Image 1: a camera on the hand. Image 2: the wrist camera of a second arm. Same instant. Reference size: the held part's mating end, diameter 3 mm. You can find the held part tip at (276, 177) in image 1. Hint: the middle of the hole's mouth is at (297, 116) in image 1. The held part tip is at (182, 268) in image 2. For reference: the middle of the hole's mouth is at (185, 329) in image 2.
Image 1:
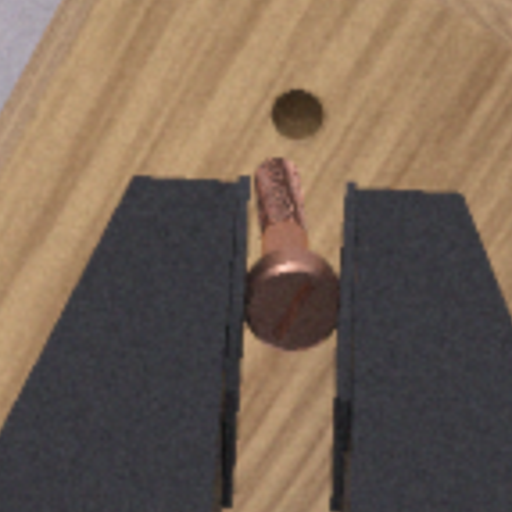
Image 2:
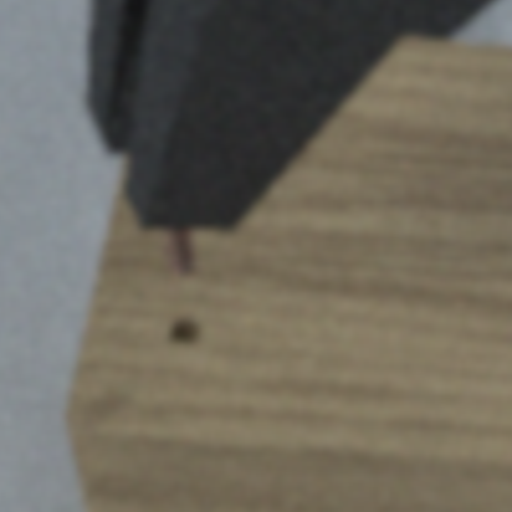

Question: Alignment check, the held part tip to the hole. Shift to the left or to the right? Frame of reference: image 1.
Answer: Right
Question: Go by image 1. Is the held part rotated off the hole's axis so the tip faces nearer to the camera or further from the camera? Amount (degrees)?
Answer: Nearer, 3 degrees
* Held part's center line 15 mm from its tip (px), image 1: (289, 277)
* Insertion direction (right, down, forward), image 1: [0.01, -0.46, 0.89]
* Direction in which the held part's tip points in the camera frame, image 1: [-0.06, -0.52, 0.85]
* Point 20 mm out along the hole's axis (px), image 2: (165, 204)
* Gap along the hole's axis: 11 mm
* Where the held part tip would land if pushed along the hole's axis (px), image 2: (193, 334)
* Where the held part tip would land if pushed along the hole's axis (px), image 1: (280, 123)
